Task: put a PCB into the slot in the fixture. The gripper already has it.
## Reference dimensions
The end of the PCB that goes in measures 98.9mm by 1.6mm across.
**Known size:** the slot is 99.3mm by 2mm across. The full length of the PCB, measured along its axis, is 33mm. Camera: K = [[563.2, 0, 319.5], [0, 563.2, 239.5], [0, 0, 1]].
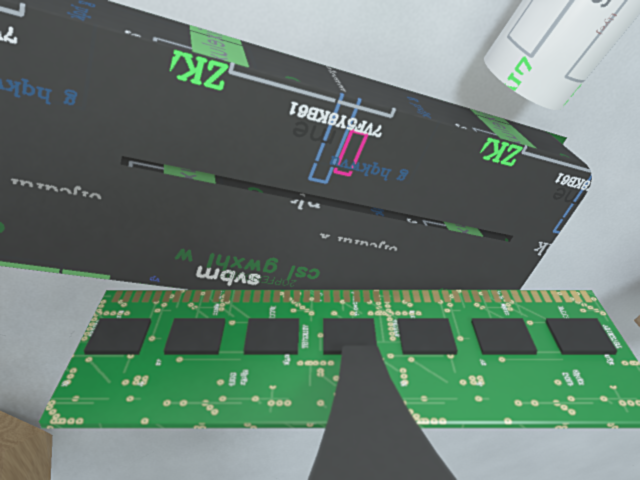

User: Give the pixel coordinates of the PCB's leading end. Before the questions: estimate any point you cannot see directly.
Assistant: (348, 292)
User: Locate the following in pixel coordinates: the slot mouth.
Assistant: (343, 205)
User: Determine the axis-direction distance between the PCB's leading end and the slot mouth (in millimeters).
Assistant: 23.9
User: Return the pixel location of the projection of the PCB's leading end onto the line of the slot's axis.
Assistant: (372, 269)
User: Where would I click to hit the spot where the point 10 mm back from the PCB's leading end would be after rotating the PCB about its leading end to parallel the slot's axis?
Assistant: (362, 327)
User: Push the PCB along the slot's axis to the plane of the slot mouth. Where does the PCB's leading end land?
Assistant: (323, 226)
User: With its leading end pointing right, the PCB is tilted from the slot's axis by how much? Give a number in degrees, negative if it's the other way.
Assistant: 10
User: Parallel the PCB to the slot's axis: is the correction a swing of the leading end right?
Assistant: no
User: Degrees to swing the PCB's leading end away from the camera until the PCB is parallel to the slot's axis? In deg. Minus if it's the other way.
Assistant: -8
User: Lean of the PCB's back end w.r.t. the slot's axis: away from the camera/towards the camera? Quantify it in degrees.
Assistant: 8° towards
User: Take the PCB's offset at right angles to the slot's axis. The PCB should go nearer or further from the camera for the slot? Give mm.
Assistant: Nearer, 3.5 mm.
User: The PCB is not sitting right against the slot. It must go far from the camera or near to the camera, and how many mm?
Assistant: Near to the camera, by 3.5 mm.
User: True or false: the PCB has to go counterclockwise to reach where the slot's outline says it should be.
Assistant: False.
